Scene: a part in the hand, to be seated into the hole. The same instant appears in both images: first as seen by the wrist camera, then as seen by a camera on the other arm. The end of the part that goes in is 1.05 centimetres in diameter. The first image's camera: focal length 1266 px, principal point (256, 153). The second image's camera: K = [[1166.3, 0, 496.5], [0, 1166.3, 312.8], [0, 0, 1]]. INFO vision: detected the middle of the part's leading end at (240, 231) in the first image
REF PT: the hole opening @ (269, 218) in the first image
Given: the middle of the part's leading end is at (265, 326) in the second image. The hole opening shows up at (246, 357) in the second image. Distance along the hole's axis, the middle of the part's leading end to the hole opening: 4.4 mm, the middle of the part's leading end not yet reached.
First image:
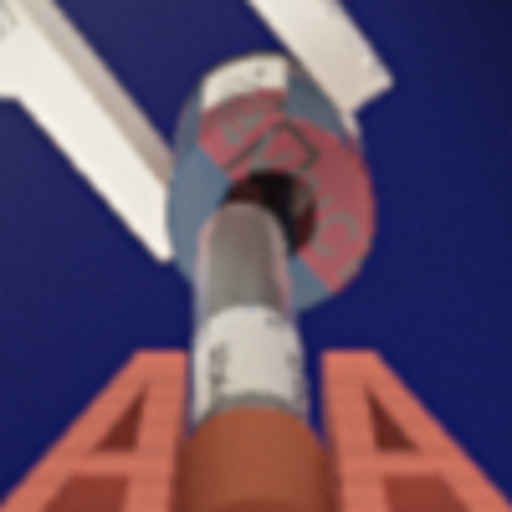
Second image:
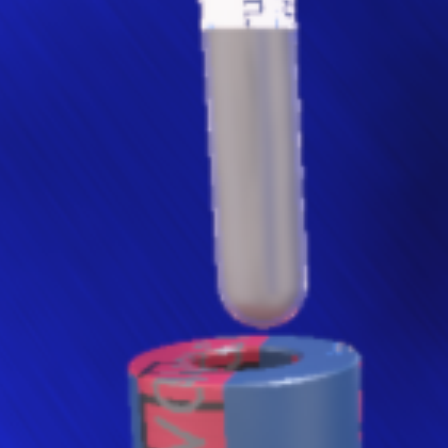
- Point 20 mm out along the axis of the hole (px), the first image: (270, 278)
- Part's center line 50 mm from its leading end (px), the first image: (251, 430)
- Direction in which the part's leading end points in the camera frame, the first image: [-0.03, -0.30, 0.95]
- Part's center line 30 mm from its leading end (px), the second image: (251, 73)
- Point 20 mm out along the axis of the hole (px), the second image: (240, 195)
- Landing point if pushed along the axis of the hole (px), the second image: (266, 361)
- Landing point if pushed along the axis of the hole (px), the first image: (240, 219)

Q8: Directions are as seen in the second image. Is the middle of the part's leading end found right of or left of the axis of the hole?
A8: Right

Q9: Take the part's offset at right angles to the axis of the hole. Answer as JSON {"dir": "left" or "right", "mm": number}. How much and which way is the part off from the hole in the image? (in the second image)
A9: {"dir": "right", "mm": 2.4}

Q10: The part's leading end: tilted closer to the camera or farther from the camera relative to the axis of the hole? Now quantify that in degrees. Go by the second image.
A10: Closer, 1.5°

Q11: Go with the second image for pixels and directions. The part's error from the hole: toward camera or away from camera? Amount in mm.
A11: Toward camera, 2.9 mm.

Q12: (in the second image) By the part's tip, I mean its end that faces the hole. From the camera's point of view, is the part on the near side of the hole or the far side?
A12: The near side.
